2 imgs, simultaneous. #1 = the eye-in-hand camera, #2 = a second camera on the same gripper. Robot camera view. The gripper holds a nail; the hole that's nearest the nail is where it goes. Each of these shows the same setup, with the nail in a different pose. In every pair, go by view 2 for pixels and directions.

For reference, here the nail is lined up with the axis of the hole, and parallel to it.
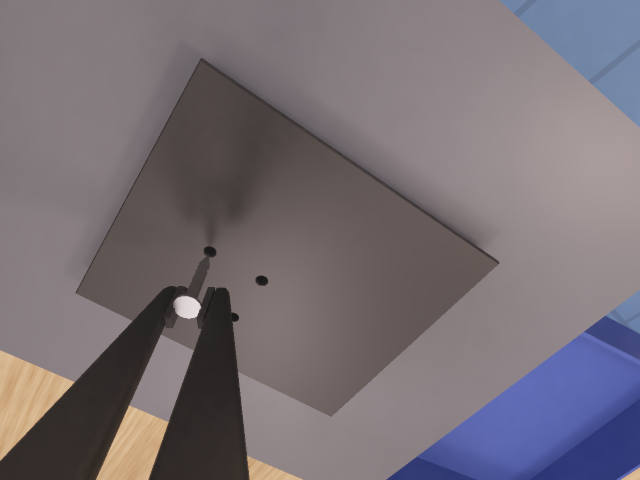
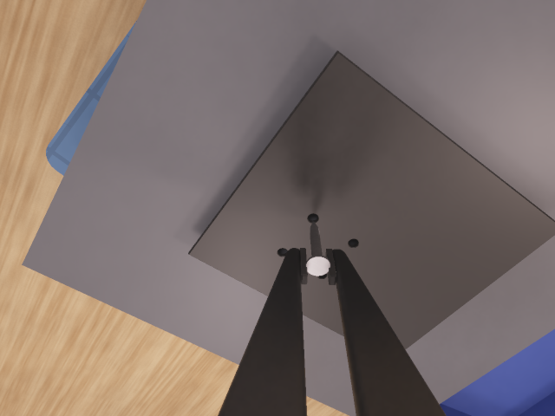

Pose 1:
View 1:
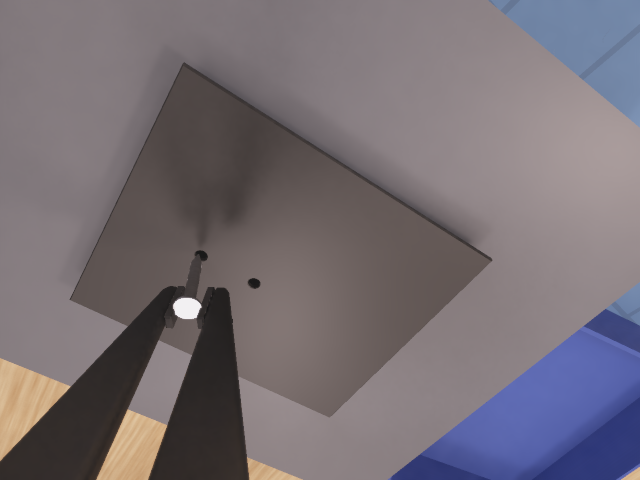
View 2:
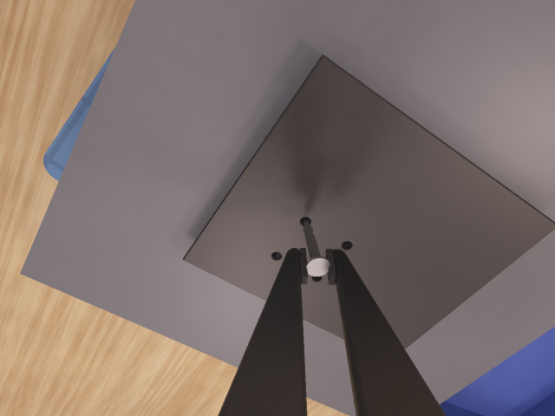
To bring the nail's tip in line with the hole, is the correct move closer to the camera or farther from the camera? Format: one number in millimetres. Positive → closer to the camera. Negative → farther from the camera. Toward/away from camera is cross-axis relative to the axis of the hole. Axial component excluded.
-1.8

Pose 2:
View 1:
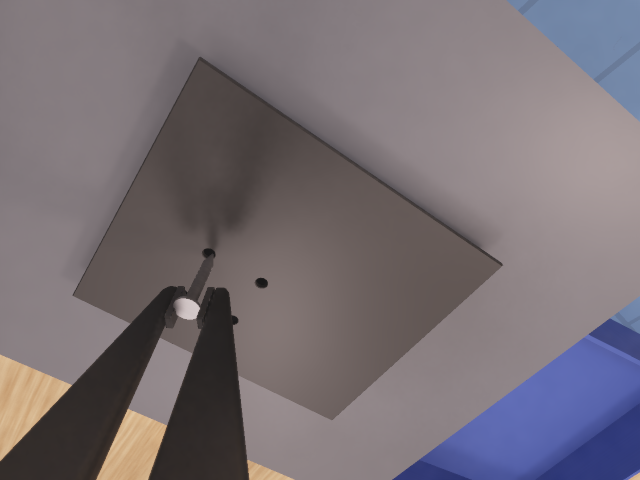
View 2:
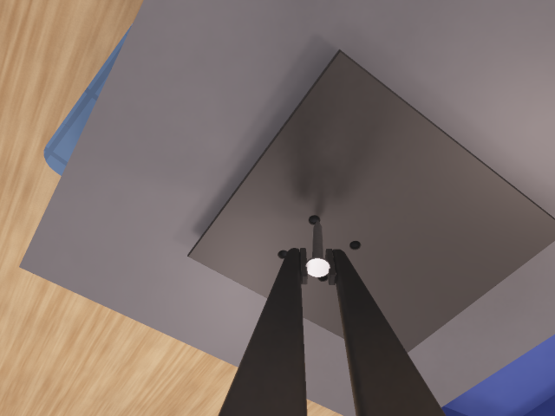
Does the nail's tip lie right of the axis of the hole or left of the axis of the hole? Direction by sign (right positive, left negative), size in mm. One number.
1.3

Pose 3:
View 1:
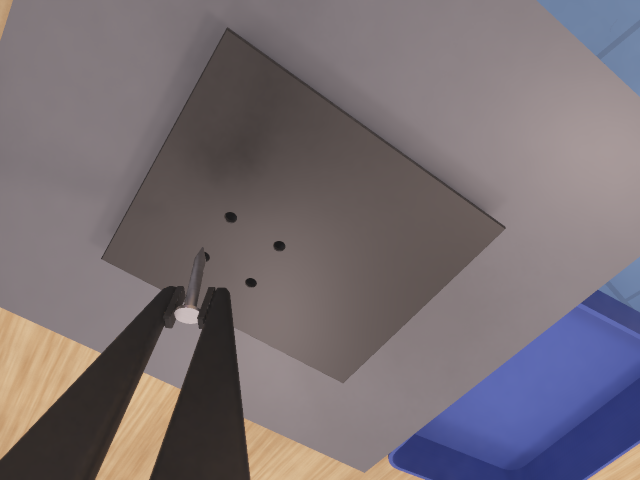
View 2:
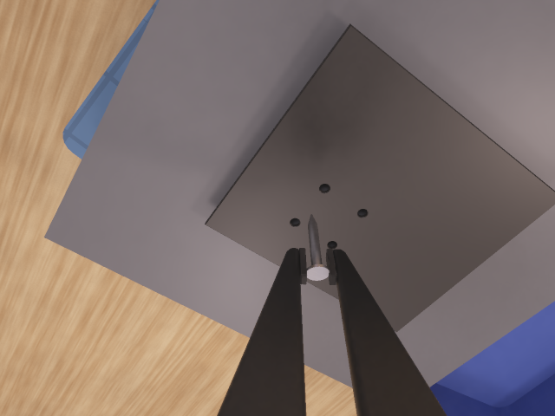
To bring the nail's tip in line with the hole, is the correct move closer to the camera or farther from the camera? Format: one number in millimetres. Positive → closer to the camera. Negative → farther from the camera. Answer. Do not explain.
1.0
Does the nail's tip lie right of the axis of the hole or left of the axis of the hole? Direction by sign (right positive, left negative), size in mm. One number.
-6.3
